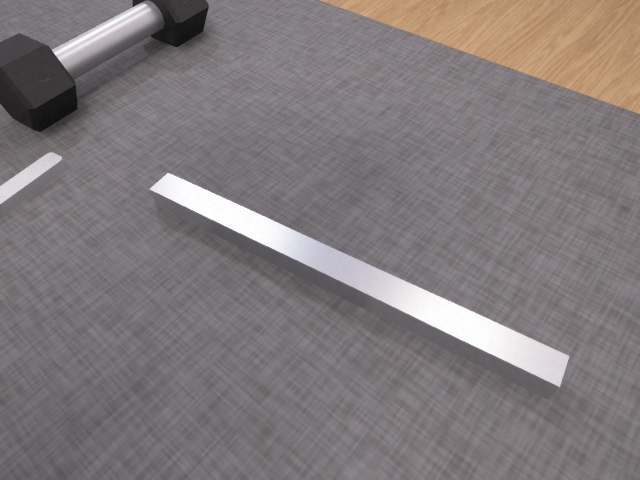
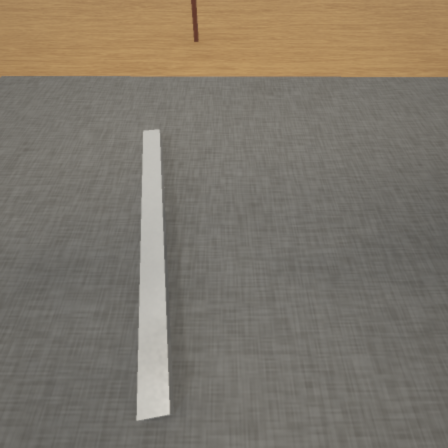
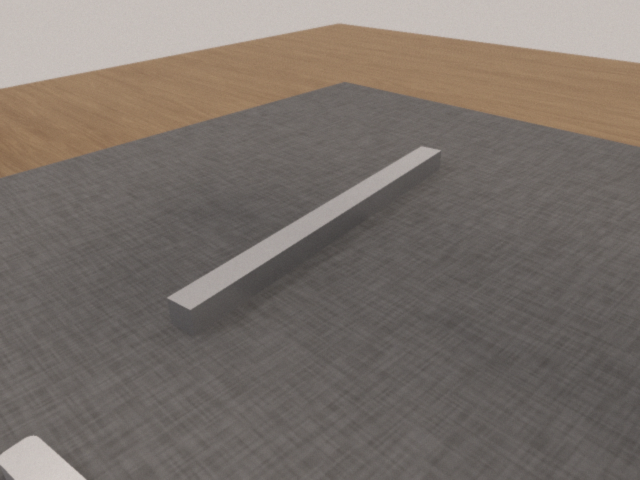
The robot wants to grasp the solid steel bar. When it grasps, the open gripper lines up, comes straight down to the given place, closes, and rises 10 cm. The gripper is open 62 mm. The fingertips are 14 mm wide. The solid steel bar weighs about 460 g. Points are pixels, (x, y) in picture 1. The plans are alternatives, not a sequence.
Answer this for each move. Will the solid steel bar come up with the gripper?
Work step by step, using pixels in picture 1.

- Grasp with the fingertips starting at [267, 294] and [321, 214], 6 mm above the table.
Way in: clear.
The fingers overlap it by 9 mm from their tips.
Width at the pads: 17 mm
Once gripped, the pads press on it head-on.
Weight: about 460 g
Center of mass: [327, 268], 21 mm horizontally from the middle of where it's gripped
The pads can hold that.
Answer: Yes

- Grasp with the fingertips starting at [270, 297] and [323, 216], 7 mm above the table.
Way in: clear.
The fingers overlap it by 8 mm from their tips.
Width at the pads: 17 mm
Once gripped, the pads press on it about 5° from head-on.
Weight: about 460 g
Center of mass: [327, 268], 19 mm horizontally from the middle of where it's gripped
The pads can hold that.
Answer: Yes
